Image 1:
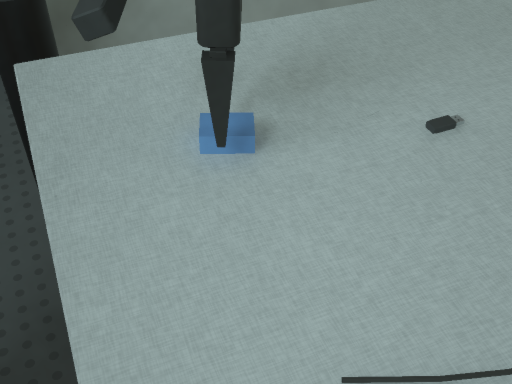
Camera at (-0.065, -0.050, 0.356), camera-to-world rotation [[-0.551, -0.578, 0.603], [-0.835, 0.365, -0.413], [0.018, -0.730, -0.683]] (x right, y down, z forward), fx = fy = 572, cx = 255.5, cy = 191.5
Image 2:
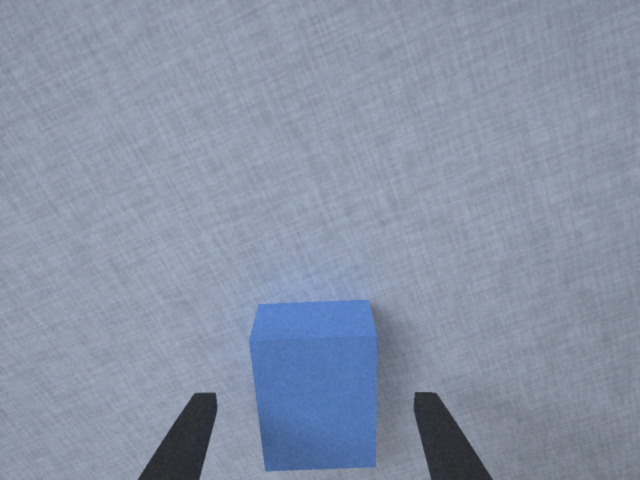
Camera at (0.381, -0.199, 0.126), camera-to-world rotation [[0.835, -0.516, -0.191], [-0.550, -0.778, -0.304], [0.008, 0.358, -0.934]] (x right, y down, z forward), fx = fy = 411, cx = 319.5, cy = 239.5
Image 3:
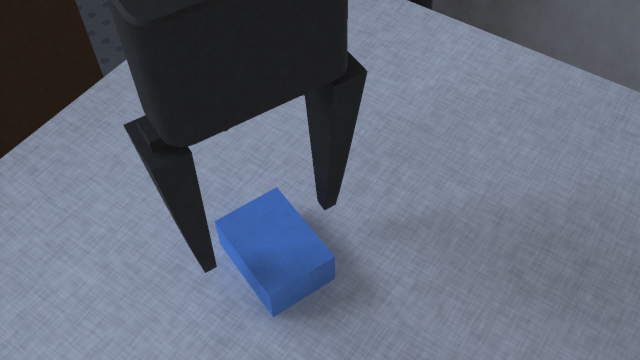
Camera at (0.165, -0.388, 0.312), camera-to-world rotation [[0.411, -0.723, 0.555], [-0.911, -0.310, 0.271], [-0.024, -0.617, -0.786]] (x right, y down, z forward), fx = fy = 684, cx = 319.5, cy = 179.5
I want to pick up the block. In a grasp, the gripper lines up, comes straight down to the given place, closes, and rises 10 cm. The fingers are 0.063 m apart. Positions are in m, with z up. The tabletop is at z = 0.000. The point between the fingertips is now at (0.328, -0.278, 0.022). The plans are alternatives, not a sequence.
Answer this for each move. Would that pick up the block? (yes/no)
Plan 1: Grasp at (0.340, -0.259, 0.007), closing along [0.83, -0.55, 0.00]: yes
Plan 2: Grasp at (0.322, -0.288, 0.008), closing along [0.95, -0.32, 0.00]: yes
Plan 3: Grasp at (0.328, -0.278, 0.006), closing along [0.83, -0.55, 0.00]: yes
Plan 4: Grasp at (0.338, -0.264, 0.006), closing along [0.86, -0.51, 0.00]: yes
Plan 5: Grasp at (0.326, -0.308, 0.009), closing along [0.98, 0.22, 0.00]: no
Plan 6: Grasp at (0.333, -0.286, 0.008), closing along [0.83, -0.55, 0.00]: yes
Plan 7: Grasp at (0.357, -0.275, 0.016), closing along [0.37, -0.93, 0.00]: no
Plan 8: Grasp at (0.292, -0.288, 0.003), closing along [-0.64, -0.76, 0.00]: no
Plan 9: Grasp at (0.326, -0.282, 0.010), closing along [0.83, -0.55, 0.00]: yes
